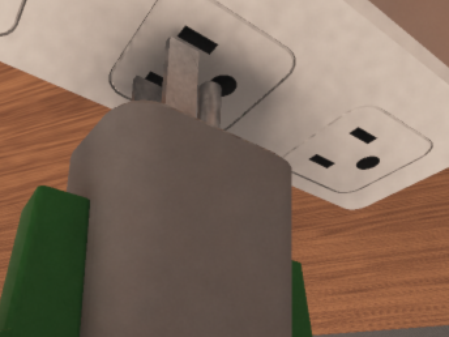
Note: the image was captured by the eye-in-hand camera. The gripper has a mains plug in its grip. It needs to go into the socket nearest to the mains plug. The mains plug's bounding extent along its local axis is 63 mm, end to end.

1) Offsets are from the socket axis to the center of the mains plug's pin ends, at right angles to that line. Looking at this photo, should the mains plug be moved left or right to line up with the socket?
It should be moved right.
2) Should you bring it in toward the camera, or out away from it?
Out away from it
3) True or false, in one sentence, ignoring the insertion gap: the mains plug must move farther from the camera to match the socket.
True, it must move farther from the camera.
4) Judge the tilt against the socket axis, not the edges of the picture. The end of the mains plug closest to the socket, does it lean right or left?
It leans right.
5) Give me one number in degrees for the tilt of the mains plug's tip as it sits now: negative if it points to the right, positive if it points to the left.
-3°
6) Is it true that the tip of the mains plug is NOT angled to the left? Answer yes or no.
yes
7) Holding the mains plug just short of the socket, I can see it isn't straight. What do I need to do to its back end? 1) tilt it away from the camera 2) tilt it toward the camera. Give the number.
2
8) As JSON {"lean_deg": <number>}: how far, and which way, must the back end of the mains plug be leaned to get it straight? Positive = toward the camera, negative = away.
{"lean_deg": 6}
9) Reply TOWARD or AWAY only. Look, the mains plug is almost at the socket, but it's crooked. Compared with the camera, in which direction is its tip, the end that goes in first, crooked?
TOWARD
